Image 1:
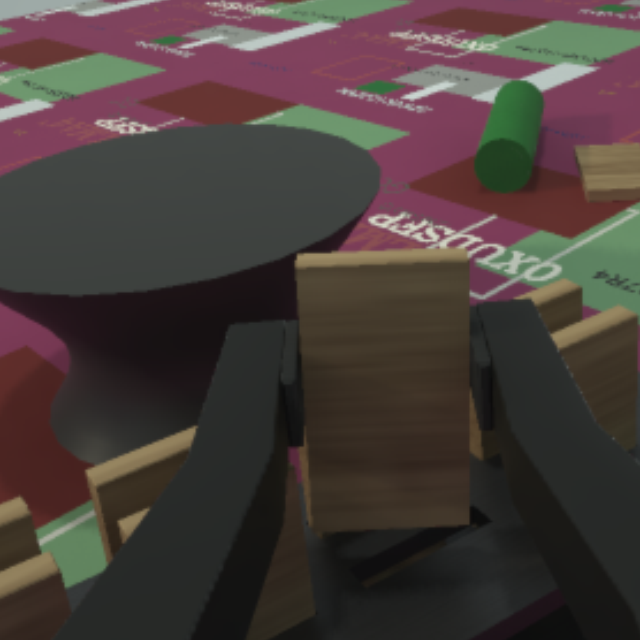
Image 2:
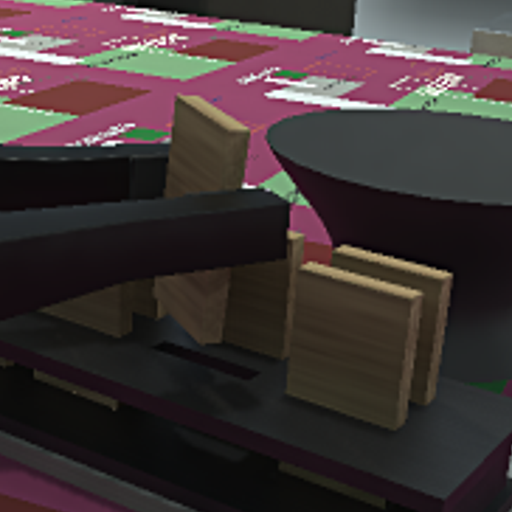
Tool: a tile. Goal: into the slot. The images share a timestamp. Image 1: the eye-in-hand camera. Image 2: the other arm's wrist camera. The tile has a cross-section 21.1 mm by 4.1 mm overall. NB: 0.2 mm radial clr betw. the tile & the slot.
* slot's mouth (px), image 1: (422, 544)
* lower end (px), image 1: (390, 520)
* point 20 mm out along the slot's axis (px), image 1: (412, 425)
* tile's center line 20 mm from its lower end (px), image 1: (386, 390)
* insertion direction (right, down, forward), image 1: [0.08, 0.92, 0.39]
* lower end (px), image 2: (185, 319)
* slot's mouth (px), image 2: (205, 360)
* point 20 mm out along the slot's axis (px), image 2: (211, 256)
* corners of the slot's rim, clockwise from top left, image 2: (150, 348), (165, 340), (261, 372), (248, 381)
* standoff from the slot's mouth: 7 mm
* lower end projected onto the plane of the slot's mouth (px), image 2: (183, 353)
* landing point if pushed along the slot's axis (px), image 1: (394, 559)
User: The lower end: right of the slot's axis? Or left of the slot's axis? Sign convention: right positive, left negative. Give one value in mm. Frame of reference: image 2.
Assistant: -4
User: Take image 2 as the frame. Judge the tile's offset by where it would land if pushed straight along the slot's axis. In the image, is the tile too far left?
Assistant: Yes
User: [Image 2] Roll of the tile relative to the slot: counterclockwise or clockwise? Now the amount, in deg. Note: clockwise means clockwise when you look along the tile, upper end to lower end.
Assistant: 30 degrees clockwise
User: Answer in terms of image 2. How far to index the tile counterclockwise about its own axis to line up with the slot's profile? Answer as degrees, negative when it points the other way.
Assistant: 30
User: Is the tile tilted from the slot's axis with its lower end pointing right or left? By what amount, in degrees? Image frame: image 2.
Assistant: 4 degrees left
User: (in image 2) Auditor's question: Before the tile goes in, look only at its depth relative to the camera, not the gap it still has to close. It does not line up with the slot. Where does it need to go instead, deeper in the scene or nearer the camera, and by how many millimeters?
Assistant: Nearer the camera, 3 mm
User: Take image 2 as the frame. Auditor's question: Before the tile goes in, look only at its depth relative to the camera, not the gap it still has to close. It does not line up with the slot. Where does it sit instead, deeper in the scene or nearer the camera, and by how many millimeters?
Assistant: Deeper in the scene, 3 mm
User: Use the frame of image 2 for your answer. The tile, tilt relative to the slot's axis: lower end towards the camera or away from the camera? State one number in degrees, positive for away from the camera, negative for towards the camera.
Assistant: 1
